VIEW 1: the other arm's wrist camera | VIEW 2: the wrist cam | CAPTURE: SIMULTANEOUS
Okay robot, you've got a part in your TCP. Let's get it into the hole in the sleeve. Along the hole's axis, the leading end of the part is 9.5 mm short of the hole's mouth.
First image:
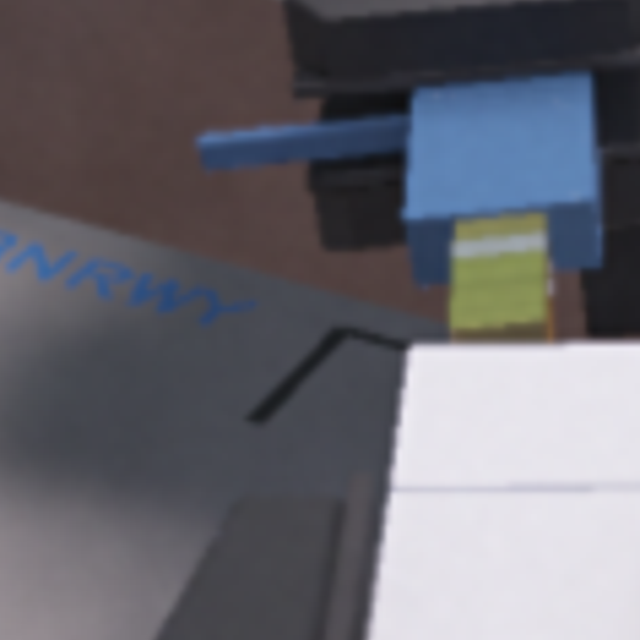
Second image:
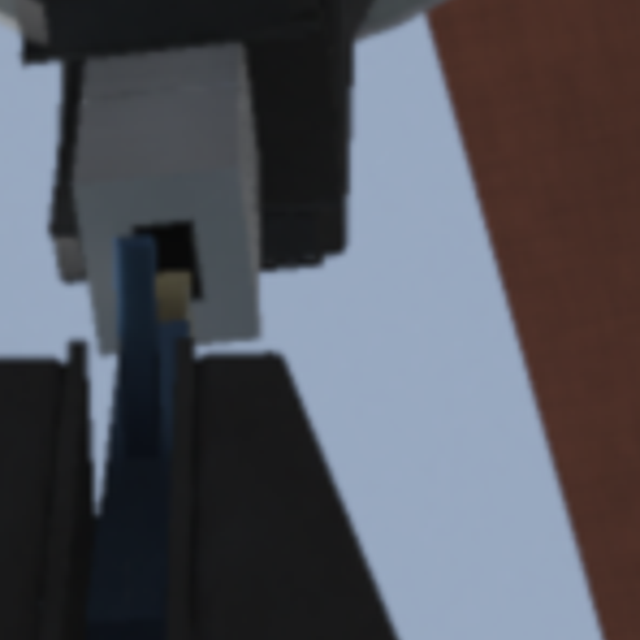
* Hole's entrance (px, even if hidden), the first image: [550, 450]
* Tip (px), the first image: [501, 350]
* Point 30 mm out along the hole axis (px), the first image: [569, 139]
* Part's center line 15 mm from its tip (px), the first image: [504, 193]
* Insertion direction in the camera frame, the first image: [0.04, 0.44, -0.90]
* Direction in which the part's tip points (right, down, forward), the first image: [0.07, 0.45, -0.89]
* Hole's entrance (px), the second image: [168, 263]
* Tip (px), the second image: [167, 307]
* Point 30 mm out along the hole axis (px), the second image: [156, 567]
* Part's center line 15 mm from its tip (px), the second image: [154, 450]
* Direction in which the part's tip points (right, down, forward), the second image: [0.00, -0.43, 0.90]
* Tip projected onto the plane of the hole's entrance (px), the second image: [170, 224]
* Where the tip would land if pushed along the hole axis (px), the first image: [491, 461]
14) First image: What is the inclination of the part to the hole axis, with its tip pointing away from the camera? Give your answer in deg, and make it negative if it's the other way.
0.8
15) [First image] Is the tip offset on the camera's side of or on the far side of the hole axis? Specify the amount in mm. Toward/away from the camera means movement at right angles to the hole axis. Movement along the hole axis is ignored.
0.6 mm to the far side
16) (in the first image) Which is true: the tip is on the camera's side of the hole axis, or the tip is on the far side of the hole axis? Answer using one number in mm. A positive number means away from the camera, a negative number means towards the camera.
0.6
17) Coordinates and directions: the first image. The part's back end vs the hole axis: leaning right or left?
Left
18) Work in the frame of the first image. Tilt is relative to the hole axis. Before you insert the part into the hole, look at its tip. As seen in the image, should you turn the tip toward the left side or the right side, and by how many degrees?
The left side, 1.8 degrees
